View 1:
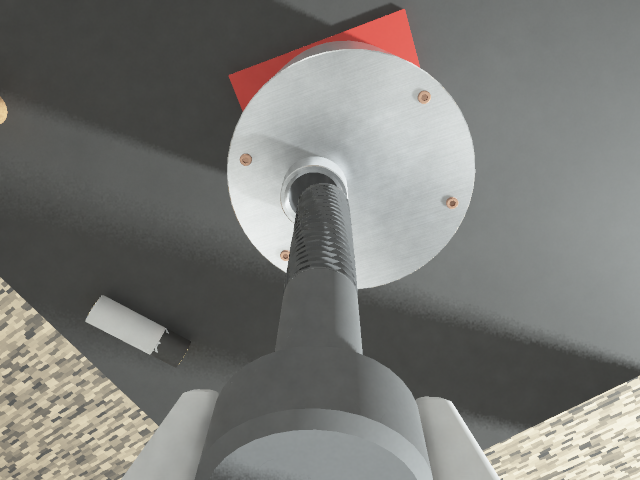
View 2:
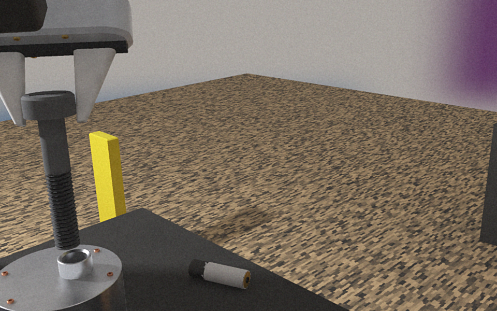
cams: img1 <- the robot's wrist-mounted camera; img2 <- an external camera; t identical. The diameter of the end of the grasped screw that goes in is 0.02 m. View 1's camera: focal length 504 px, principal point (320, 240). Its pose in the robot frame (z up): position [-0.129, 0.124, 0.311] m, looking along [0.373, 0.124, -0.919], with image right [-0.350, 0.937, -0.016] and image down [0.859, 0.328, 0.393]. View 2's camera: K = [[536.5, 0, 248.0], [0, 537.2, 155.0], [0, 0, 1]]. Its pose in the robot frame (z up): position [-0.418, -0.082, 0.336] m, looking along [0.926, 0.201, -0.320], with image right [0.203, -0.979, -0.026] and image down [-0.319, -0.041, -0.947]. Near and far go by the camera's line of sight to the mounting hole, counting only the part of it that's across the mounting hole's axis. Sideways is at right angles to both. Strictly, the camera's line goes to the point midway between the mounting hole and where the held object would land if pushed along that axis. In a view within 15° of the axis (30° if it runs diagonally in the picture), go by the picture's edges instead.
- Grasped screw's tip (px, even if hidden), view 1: (323, 206)
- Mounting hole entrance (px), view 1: (314, 198)
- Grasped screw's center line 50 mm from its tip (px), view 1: (321, 274)
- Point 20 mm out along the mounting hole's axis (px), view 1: (312, 216)
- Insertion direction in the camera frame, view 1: [0.02, -0.39, 0.92]
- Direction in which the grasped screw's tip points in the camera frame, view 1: [0.02, -0.44, 0.90]
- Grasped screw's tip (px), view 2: (67, 245)
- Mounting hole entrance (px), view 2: (74, 255)
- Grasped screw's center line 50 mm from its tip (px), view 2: (60, 186)
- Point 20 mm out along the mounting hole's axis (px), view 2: (71, 233)
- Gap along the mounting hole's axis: 10.0 mm
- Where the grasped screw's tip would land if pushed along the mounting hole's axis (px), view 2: (69, 256)
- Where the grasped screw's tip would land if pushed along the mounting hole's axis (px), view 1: (323, 198)
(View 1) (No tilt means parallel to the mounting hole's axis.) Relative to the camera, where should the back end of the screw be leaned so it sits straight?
Toward the camera
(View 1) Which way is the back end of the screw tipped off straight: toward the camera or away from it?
The back end is tipped away from the camera.
